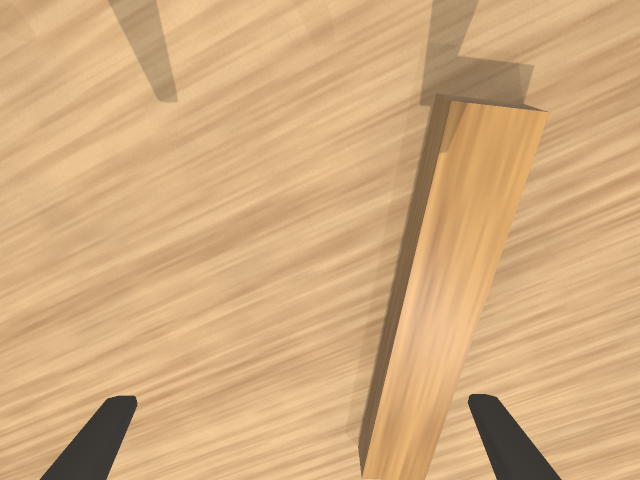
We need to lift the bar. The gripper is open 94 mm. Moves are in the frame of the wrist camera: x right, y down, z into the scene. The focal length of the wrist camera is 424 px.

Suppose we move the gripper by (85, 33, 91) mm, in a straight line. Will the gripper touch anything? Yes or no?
No
